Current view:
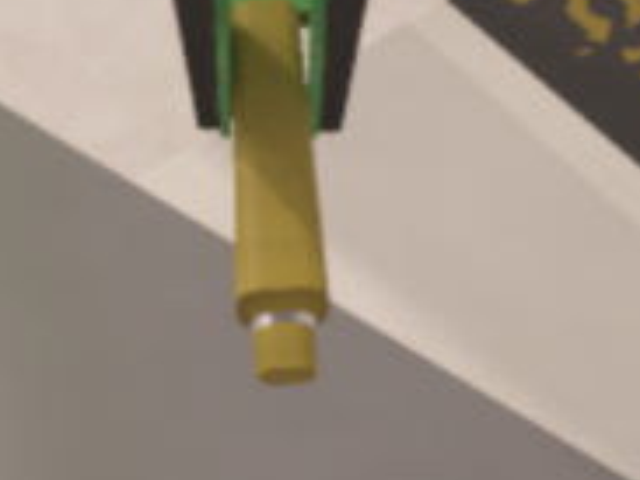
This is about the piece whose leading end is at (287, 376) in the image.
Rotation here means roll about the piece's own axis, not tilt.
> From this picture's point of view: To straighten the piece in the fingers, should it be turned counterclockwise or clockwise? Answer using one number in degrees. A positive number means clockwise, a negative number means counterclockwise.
0
